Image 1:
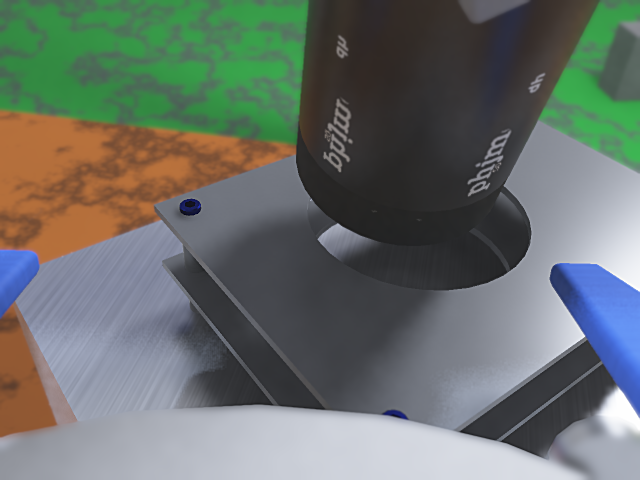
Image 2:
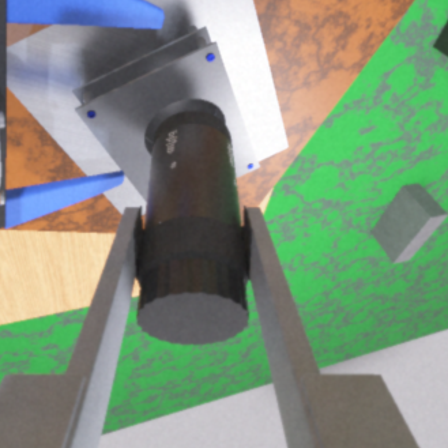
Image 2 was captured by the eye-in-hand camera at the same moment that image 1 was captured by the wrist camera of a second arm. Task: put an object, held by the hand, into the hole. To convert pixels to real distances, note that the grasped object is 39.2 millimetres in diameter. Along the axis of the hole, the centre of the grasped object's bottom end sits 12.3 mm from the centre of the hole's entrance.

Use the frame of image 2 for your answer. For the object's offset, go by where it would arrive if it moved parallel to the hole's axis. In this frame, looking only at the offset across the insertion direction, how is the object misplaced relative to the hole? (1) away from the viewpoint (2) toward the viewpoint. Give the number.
2

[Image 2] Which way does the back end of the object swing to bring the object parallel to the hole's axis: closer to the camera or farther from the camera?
Farther

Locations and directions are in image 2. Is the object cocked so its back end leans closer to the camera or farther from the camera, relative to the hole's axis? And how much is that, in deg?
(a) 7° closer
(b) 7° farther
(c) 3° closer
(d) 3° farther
a
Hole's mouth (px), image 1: (418, 212)
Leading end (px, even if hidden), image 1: (396, 166)
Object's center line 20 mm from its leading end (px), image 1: (419, 88)
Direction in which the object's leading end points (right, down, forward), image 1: [-0.09, 0.56, 0.83]
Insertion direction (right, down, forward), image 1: [-0.05, 0.77, 0.64]
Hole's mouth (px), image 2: (186, 133)
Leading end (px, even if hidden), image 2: (192, 139)
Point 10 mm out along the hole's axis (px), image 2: (191, 146)
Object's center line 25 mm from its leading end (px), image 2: (192, 174)
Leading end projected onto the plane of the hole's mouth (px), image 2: (186, 124)
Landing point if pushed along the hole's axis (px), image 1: (389, 216)
